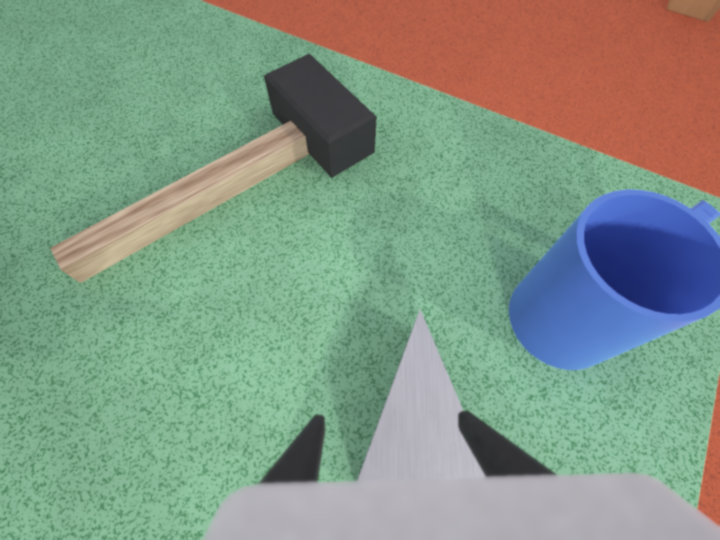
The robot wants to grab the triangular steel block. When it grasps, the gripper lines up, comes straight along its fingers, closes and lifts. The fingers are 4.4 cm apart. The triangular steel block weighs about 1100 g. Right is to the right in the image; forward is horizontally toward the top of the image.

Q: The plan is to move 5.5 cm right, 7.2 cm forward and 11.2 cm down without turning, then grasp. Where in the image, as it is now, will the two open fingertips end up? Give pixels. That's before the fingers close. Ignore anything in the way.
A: (424, 323) and (491, 322)

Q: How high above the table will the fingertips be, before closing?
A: 2.2 cm

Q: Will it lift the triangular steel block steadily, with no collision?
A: No.

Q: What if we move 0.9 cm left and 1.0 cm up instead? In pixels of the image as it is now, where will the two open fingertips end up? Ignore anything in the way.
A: (294, 420) and (437, 417)
